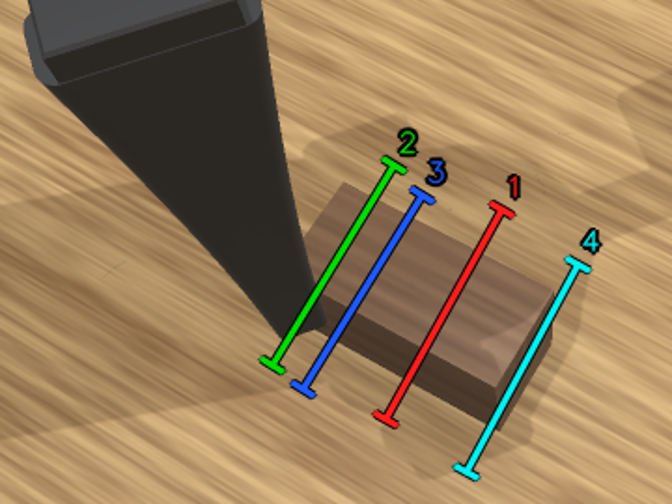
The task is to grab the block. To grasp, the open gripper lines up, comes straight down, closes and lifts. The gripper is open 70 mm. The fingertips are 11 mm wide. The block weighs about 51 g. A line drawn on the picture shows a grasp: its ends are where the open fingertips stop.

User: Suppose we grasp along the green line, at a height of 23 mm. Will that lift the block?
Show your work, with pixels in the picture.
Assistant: Open fingertips: [272, 365] and [394, 165]
Way in: clear.
The fingers overlap it by 18 mm from their tips.
Width at the pads: 31 mm
Once gripped, the pads press on it head-on.
Weight: about 51 g
Center of mass: [423, 309], 31 mm horizontally from the middle of where it's gripped
The pads can hold that.
Answer: Yes.
